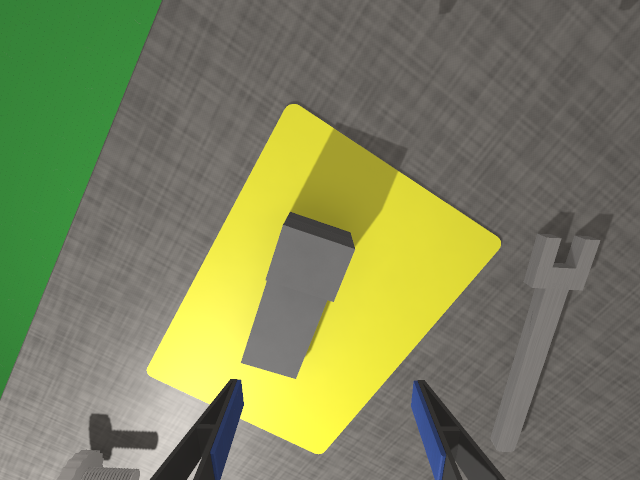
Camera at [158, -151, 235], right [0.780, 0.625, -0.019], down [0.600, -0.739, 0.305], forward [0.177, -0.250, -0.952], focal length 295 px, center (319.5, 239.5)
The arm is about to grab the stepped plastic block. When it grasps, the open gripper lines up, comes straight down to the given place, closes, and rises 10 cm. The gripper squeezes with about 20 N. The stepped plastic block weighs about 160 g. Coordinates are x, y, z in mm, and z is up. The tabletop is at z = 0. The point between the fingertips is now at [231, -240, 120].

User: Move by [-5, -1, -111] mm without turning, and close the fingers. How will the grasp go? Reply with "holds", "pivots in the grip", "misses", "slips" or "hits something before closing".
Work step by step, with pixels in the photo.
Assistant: Open fingertips: [272, 285] and [370, 285]
Their height above the table: 9 mm
Way in: a finger hits the stepped plastic block at [270, 298].
Answer: hits something before closing

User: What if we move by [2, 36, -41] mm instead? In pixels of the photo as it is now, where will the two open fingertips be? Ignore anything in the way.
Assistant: [298, 302] and [438, 302]

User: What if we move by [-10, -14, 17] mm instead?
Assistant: [196, 430] and [383, 431]

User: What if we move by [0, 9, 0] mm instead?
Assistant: [253, 380] and [425, 381]

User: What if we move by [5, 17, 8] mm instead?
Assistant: [269, 388] and [452, 390]

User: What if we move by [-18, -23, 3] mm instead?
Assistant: [184, 406] and [352, 408]
